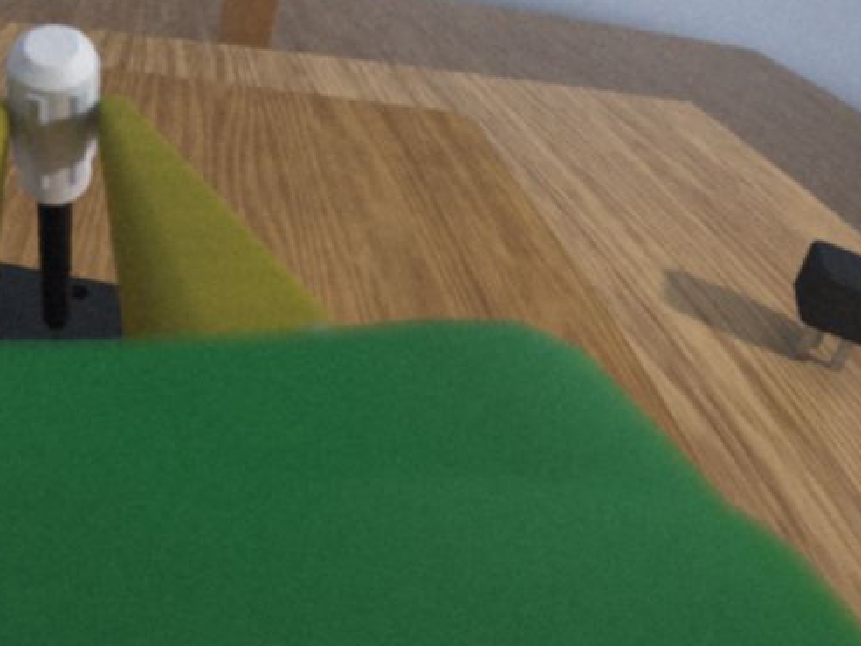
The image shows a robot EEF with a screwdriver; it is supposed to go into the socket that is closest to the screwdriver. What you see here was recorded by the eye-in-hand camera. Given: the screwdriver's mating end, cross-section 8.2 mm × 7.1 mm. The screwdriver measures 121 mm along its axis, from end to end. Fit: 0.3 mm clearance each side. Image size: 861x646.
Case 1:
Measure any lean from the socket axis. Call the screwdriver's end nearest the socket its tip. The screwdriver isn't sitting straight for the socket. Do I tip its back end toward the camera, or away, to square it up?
Away
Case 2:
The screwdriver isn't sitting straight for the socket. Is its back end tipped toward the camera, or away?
Toward
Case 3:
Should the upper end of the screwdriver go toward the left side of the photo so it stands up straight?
No
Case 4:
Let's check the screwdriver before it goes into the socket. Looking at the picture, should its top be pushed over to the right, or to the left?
Right
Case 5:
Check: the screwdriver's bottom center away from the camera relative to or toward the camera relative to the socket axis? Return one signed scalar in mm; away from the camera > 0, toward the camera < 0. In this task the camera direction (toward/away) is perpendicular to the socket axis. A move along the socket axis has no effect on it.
2.9
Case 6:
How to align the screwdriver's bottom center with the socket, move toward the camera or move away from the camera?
Toward
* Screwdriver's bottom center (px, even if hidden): (56, 319)
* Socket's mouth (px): (57, 345)
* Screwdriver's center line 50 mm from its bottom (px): (55, 239)
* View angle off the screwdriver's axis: 23°
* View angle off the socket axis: 51°
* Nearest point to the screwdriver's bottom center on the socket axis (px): (59, 325)
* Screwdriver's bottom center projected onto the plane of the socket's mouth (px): (54, 339)
